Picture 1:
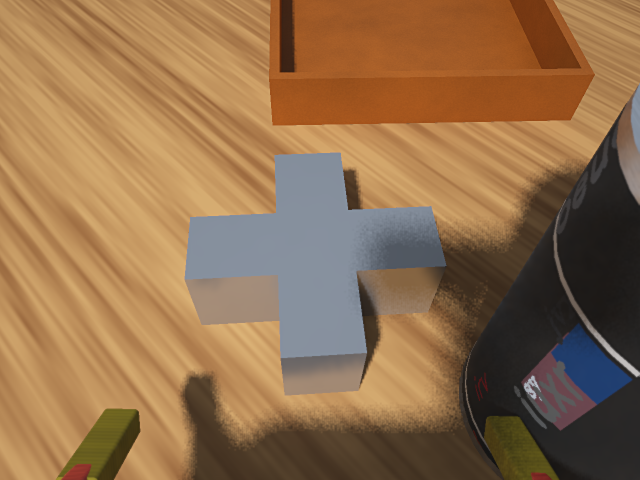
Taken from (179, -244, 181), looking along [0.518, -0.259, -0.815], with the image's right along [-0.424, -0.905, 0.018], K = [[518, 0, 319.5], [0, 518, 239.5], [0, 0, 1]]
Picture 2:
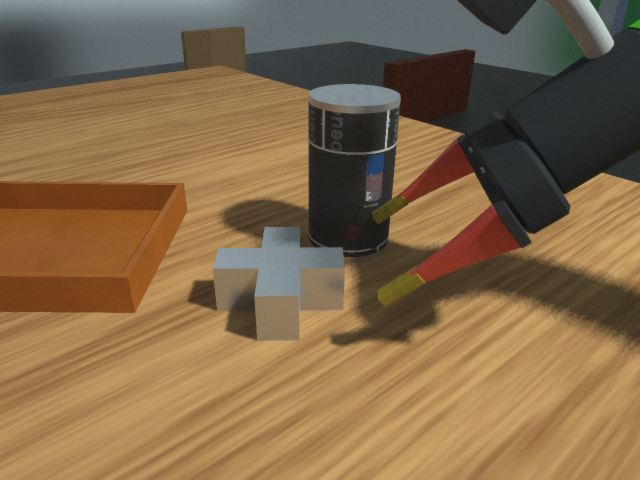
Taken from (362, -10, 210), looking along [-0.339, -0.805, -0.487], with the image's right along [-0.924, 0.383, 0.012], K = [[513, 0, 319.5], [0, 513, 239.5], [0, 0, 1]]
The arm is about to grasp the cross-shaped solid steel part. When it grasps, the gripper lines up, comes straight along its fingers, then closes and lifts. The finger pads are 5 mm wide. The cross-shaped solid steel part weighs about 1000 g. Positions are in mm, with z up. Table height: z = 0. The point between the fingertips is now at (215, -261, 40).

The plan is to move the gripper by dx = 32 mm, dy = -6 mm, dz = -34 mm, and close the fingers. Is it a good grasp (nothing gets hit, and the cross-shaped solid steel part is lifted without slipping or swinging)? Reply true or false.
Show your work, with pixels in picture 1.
Open fingertips: (161, 357) and (420, 362)
Their height above the table: 6 mm
Way in: clear.
The fingers overlap it by 16 mm from their tips.
Width at the pads: 26 mm
Once gripped, the pads press on it head-on.
Weight: about 1000 g
Center of mass: (314, 266)
That's more twist than the pads can resist.
Answer: false
